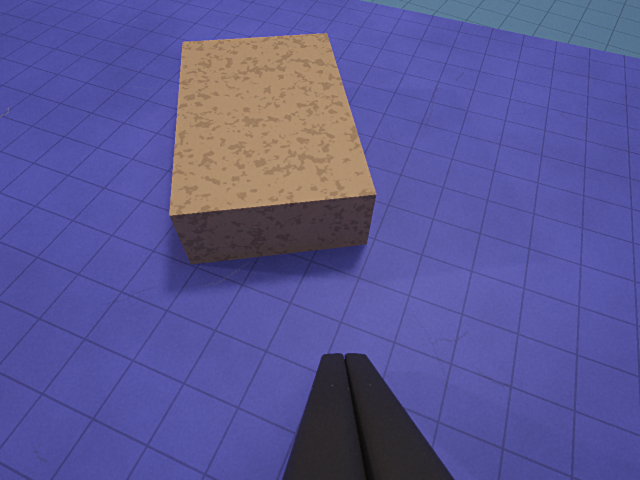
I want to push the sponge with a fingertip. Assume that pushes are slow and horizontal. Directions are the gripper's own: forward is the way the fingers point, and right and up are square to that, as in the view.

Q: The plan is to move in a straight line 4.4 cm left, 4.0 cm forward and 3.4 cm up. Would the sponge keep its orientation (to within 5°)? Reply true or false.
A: false

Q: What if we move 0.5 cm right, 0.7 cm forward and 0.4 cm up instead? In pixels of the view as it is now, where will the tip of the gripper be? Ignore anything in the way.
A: [358, 334]
